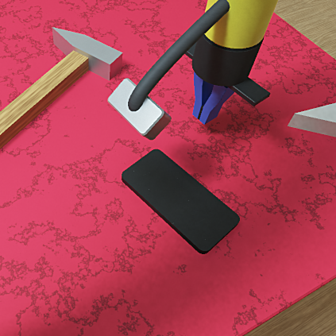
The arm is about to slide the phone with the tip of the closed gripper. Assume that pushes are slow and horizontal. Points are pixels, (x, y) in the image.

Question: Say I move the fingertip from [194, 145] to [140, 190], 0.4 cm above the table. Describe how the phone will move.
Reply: It slides, and turns counterclockwise by about 45° (seen from above).
